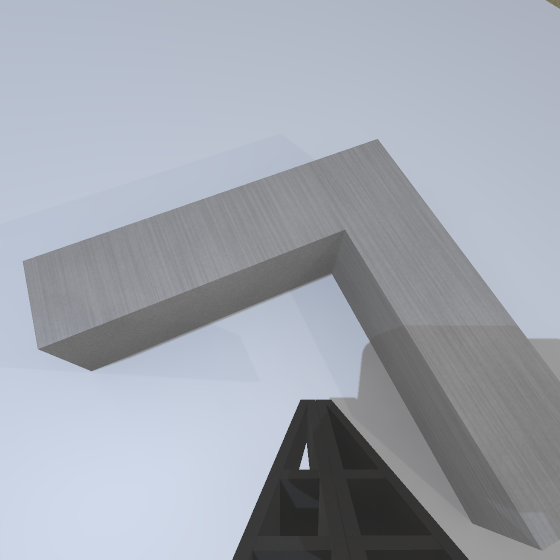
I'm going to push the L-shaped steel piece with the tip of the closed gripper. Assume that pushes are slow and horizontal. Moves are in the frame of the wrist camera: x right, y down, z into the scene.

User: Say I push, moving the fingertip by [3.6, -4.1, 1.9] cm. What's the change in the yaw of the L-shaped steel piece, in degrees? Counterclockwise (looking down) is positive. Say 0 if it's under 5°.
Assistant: 19

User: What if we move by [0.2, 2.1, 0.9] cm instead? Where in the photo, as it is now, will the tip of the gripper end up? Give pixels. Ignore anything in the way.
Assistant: [317, 480]
